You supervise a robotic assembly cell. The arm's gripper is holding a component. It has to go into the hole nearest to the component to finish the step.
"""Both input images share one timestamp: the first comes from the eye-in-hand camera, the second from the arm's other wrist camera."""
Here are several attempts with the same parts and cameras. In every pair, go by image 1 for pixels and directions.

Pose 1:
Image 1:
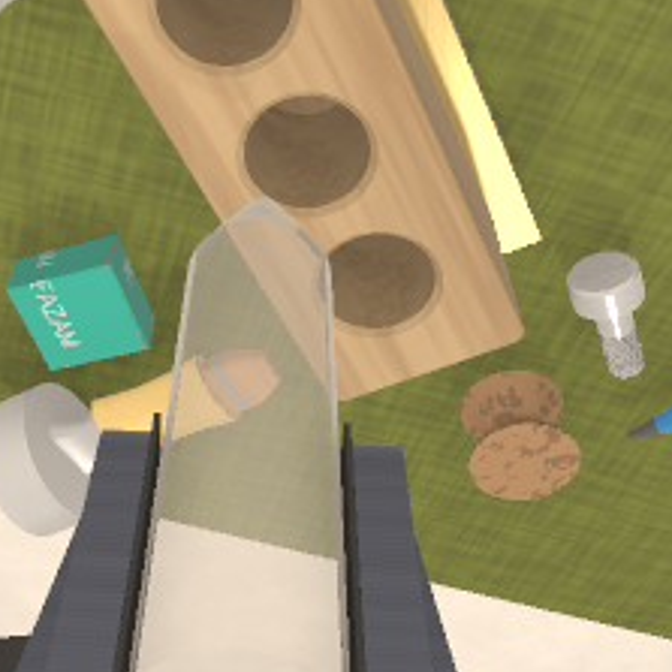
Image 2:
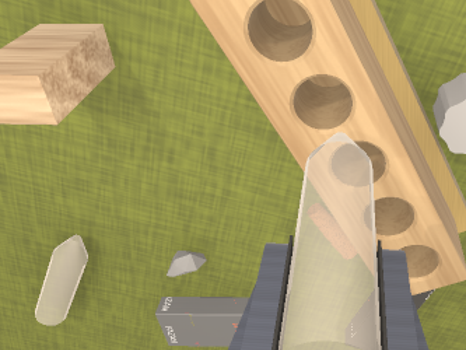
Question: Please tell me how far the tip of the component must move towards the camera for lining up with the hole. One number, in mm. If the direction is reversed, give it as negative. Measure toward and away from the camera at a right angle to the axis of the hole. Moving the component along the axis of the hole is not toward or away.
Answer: -1.5
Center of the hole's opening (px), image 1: (306, 157)
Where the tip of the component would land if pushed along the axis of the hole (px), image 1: (265, 148)
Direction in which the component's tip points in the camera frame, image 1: [0.07, -0.61, 0.79]

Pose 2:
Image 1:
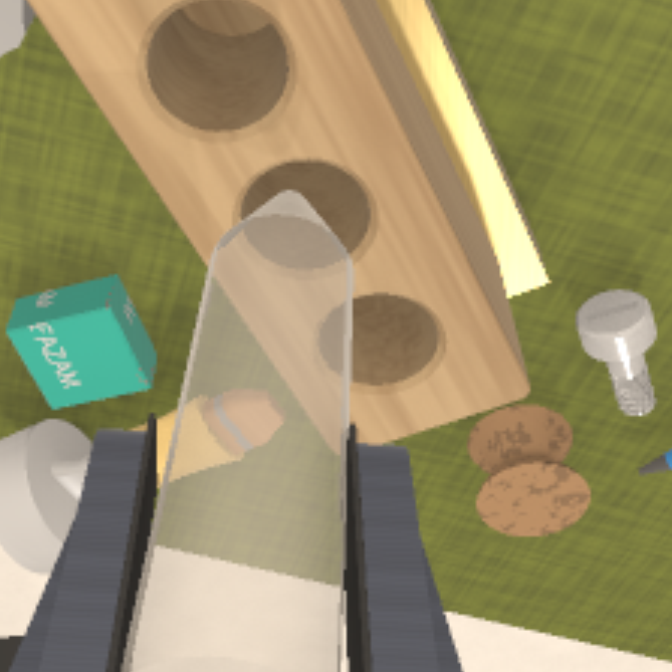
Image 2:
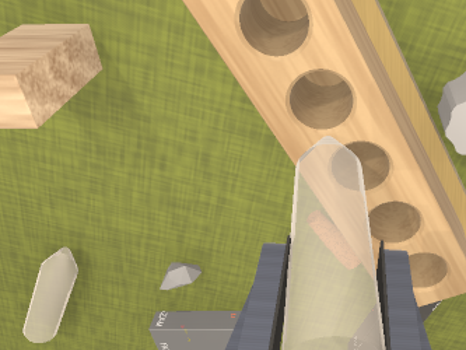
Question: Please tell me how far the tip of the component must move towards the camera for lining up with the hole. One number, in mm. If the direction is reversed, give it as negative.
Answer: -8.9
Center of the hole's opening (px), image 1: (304, 221)
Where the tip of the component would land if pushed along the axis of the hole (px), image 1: (290, 171)
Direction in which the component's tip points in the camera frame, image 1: [0.13, -0.63, 0.77]
